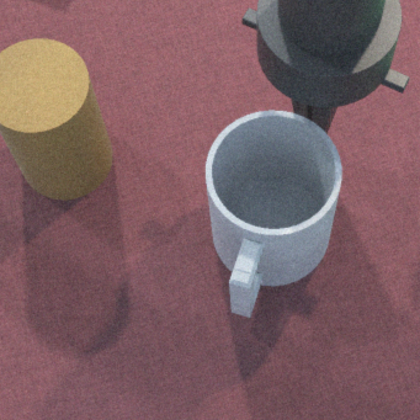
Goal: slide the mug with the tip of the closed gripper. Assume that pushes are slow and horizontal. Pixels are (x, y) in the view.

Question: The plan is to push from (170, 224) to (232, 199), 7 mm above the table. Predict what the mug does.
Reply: It slides, and turns clockwise by about 30° (seen from above).

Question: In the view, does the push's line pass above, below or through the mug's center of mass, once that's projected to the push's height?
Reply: Above it

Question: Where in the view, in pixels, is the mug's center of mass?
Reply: (269, 215)

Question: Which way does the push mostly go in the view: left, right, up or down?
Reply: right
